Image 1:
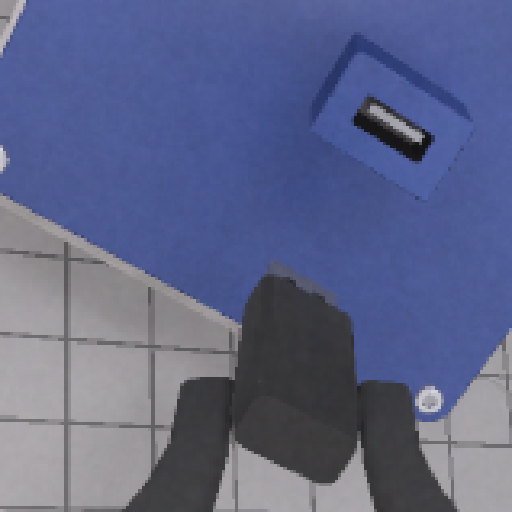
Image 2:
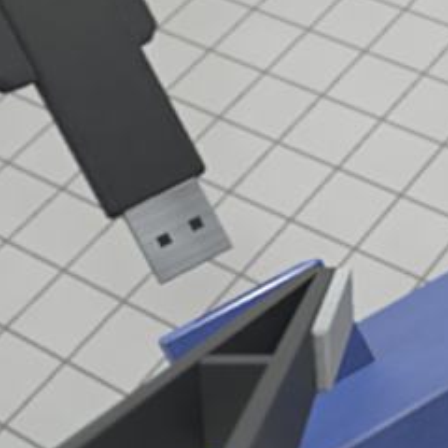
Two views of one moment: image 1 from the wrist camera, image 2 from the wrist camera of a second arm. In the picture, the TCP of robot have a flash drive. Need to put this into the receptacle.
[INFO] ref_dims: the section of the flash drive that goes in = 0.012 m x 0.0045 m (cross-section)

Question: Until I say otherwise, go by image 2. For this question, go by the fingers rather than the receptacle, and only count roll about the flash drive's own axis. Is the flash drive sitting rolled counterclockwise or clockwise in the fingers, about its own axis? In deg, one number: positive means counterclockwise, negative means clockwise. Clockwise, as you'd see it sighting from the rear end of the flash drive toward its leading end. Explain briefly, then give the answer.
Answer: Across its leading end, its midline runs from (160, 284) to (232, 247)
Square in the fingers, that would run from (166, 281) to (225, 251)
So it's rolled about 29° clockwise
Answer: -29
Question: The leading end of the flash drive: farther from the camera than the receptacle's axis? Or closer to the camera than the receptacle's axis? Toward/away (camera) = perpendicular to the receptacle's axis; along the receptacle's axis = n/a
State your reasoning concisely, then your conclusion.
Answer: Image 2: leading end at (196, 266), receptacle at (237, 298)
Image 1: leading end at (298, 287), receptacle at (393, 129)
Let g be the gap along the axis, d the offset away from image 2's camera, and s the offset to the right in image 2
s ≈ -2.7 mm
In image 2 it looks 7.3 mm out along the axis: 1.0 g + 0.04 d = 7.3
In image 1 it looks -21.2 mm across the axis (right is positive): -0.8 d - 0.6 s = -21.2
Solving: g = 6.2 mm, d = 28.5 mm
Answer: Farther
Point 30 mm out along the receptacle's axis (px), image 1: (407, 185)
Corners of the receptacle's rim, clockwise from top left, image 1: (368, 93), (436, 137), (418, 164), (350, 122)
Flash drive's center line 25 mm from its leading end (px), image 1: (297, 351)
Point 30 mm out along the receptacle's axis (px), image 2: (126, 95)
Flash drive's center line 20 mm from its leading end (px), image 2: (132, 148)
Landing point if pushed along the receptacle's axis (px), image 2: (215, 301)
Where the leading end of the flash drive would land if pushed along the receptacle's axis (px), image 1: (298, 274)
